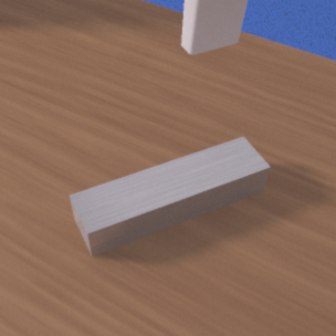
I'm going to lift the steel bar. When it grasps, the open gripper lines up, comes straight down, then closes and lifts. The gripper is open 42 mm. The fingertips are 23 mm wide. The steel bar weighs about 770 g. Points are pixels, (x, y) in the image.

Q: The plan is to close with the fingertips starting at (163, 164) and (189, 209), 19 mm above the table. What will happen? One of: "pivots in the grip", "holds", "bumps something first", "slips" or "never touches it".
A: holds
